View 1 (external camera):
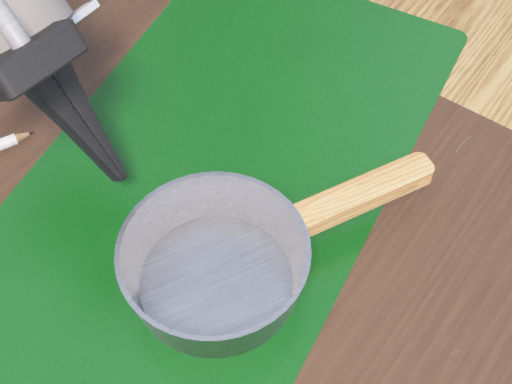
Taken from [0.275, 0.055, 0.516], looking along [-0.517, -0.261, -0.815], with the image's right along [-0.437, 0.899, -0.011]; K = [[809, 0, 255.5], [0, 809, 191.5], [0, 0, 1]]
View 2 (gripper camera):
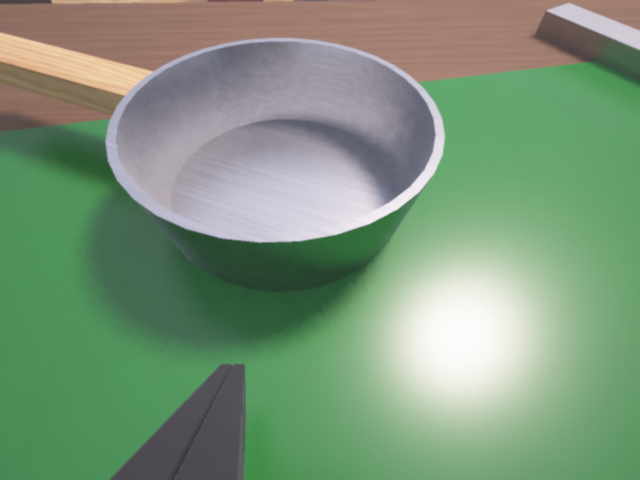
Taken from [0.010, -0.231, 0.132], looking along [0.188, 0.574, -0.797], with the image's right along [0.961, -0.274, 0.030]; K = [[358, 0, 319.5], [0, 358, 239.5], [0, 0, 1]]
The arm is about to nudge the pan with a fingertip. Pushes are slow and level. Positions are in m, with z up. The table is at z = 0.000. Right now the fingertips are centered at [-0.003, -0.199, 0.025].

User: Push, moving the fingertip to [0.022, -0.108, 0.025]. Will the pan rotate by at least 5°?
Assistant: No.

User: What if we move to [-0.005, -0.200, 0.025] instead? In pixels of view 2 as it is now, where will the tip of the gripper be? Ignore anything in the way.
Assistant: [228, 394]
